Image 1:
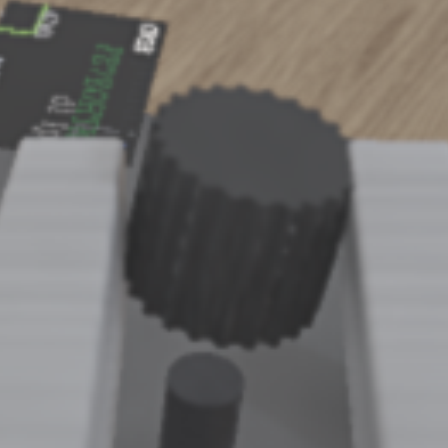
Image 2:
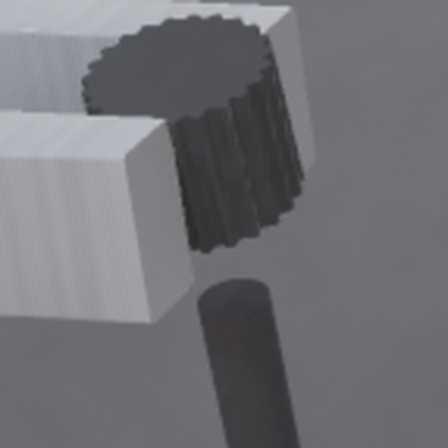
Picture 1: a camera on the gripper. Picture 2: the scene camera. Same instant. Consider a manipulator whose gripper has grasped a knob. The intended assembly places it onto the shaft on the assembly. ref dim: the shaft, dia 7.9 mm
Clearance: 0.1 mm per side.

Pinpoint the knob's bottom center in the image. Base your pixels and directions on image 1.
(219, 280)

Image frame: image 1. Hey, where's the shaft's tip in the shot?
(205, 378)

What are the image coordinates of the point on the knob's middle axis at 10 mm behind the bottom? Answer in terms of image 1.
(243, 197)

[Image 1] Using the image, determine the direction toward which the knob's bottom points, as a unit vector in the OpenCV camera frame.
[-0.22, 0.85, 0.48]

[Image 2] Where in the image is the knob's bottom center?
(210, 195)

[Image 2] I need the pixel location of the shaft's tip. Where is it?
(233, 298)

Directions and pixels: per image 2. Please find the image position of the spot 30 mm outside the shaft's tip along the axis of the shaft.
(182, 48)

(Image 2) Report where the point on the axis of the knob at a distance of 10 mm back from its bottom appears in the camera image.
(190, 118)

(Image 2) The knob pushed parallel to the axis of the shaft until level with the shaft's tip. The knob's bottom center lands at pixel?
(232, 297)

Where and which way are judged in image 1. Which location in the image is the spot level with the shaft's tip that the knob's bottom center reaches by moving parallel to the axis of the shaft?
(205, 379)

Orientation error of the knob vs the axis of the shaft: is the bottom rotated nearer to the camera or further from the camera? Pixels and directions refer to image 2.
further

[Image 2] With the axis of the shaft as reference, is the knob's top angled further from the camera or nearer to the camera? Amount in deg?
5.8 degrees nearer

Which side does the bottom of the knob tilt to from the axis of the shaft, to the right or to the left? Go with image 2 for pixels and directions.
right

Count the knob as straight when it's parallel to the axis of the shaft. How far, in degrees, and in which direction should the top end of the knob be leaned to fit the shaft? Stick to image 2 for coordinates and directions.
2.8° to the right

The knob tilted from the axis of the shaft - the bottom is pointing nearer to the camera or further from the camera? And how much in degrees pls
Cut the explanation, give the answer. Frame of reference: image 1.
1.1 degrees nearer
